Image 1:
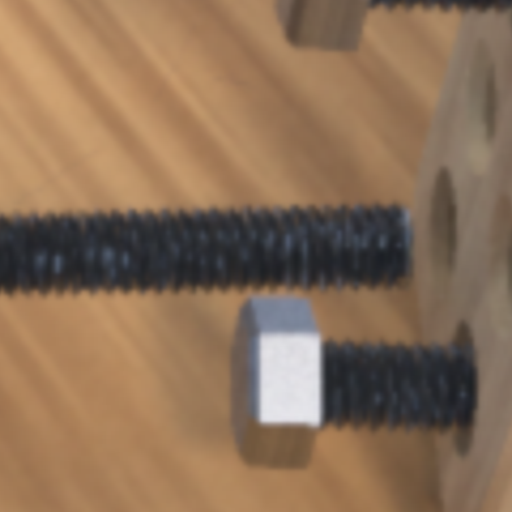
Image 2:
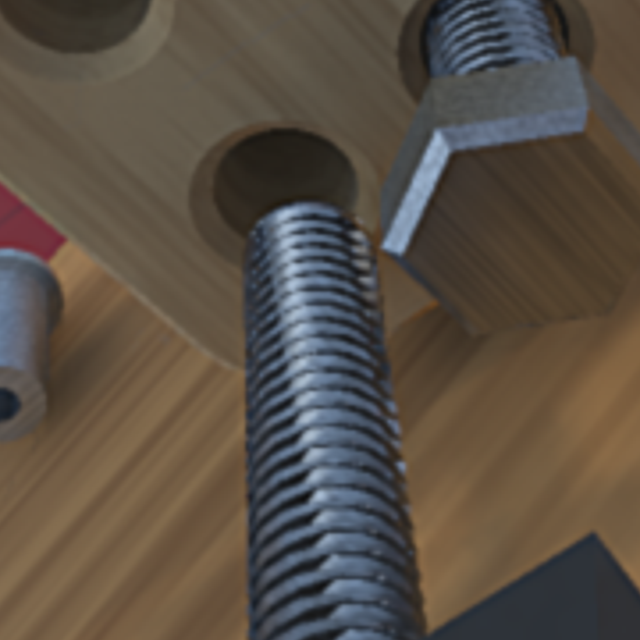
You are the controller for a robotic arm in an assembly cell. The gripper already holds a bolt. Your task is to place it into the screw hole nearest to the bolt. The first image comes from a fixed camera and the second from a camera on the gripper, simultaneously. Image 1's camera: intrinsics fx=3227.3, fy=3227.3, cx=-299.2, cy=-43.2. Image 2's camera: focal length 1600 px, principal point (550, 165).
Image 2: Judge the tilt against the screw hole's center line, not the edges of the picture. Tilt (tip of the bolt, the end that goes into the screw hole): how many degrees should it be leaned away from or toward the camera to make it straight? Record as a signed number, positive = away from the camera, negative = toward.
-2°
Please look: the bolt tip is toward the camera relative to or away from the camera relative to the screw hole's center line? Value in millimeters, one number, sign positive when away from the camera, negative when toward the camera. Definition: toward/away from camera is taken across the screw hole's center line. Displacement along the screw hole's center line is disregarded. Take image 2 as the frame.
3
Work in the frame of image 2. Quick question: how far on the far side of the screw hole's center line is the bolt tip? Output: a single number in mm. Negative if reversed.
3
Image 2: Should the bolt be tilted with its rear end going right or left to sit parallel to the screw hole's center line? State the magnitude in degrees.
3° left
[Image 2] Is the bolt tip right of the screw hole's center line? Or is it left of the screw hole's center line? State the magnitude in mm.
2 mm right
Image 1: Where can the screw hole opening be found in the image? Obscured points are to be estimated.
(442, 232)
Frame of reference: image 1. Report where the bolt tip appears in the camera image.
(405, 246)
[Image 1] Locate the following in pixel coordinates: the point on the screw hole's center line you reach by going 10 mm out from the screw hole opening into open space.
(365, 230)
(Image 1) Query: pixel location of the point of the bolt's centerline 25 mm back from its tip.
(216, 250)
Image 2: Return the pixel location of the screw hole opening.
(285, 202)
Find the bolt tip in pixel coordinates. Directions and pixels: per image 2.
(309, 252)
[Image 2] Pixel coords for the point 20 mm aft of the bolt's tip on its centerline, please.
(319, 391)
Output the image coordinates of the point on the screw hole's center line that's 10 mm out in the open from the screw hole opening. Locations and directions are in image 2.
(282, 266)
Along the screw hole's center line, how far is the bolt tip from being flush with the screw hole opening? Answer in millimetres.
4 mm
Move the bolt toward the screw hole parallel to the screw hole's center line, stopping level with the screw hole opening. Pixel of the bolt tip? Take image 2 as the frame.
(310, 226)
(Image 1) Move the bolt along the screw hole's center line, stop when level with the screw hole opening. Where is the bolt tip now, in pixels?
(437, 247)
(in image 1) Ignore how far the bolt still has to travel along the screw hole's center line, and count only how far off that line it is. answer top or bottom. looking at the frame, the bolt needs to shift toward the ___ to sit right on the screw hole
top
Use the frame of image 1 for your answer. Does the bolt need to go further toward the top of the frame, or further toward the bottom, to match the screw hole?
Further toward the top
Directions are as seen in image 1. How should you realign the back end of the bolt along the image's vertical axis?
Tilt it up
